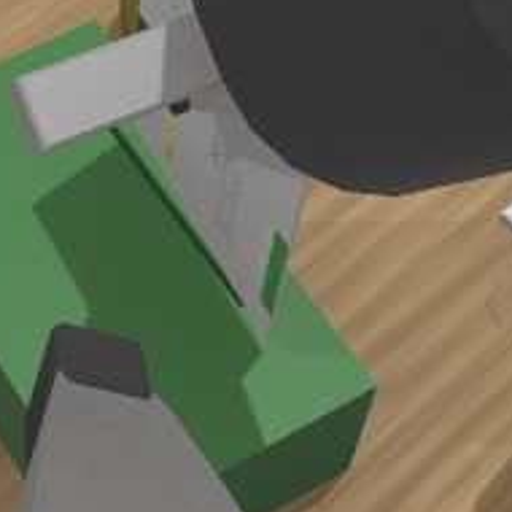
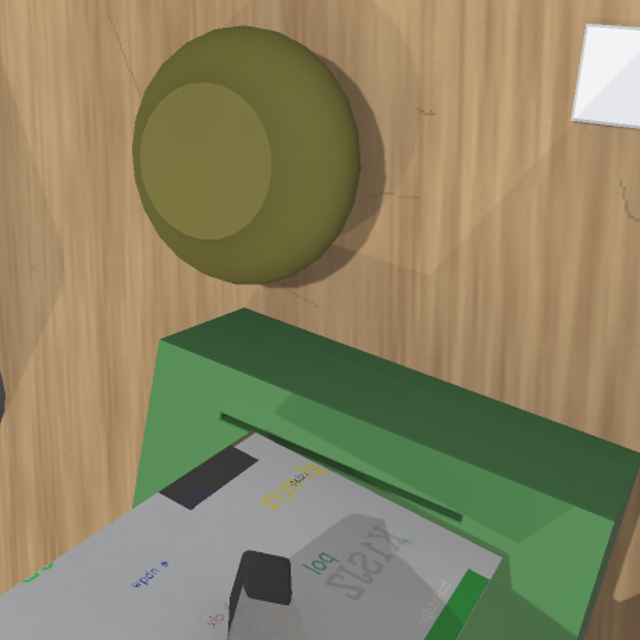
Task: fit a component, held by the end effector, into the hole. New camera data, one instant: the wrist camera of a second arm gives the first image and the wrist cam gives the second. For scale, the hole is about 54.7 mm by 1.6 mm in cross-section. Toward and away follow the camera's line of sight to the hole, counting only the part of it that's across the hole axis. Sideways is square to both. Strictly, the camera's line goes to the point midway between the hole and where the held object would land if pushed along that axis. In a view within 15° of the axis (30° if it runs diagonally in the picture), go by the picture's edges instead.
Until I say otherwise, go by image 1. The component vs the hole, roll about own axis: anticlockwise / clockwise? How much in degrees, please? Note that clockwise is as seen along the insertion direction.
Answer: clockwise, 5°
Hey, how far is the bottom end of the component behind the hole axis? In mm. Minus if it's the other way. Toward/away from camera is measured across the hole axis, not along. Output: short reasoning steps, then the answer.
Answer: Image 1: tip at [197, 224], hole at [166, 199]
Image 2: tip at [370, 492], hole at [333, 464]
Let g be the gap along the axis, d the offset away from image 1's camera, and s the offset to the right in image 1
s ≈ 6.4 mm
In image 1 it looks -4.1 mm out along the axis: 0.56 g + 0.83 d - 0.01 s = -4.1
In image 2 it looks 8.3 mm across the axis (down is positive): -1.0 d + 0.06 s = 8.3
Solving: g = 4.5 mm, d = -7.9 mm
Final answer: -7.9
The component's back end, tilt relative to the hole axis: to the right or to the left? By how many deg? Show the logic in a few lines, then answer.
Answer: Tip at [197, 224]
30 mm back along its center line: [211, 133]
If it were straight, that would be at [208, 129]
The difference has a component of 2.7 px to the right
At about 5.82 px/mm, that's 2.7 / 5.82 = 0.5 mm
Its back end leans asin(0.5 / 30) = 1° that way, so its tip points to the left
Final answer: right, 1°
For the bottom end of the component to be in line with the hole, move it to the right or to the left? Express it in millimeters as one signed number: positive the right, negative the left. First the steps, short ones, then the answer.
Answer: Tip at [197, 224], hole at [166, 199]
Gap along the axis ≈ 4.6 mm
Pushed straight in, it lands at [195, 237]
Its miss has a component of 33.3 px to the right
Scale that way ≈ 5.24 px/mm
Offset = 33.3 / 5.24 = 6.4 mm
Final answer: -6.4
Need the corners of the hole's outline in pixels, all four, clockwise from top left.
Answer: [92, 105], [99, 102], [246, 300], [239, 304]
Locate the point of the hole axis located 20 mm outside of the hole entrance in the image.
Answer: [171, 138]
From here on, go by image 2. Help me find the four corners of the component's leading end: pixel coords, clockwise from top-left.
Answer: [258, 433], [495, 553], [494, 557], [256, 437]
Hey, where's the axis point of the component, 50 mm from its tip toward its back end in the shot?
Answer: [239, 623]
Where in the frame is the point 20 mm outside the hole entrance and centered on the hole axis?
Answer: [285, 502]
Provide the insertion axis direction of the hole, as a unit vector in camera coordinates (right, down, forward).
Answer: [0.46, -0.15, 0.87]
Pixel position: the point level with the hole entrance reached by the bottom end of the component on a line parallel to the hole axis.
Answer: [379, 483]
